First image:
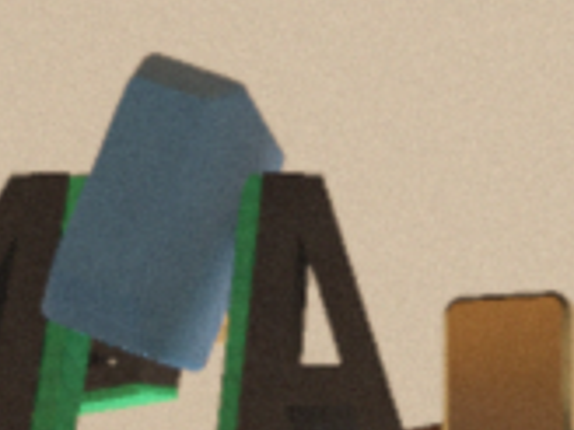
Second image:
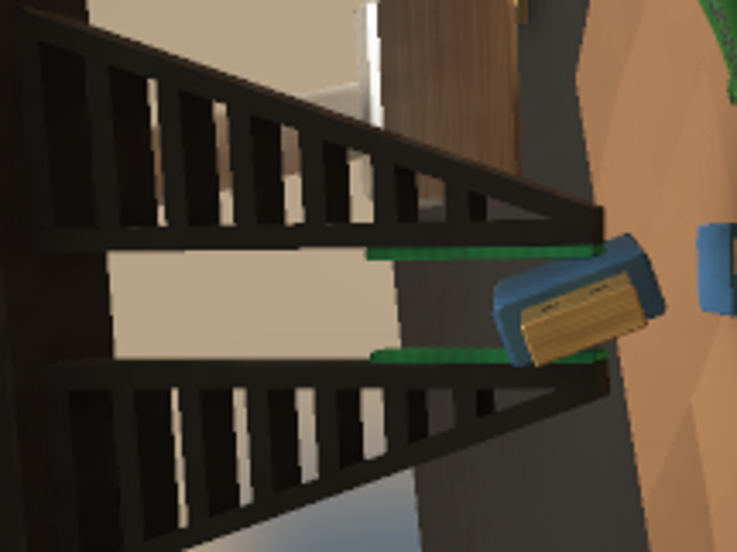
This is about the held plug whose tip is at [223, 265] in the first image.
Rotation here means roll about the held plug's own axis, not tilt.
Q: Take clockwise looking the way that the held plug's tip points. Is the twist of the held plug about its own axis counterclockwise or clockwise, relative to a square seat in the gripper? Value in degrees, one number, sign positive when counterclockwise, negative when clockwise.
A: -18.8
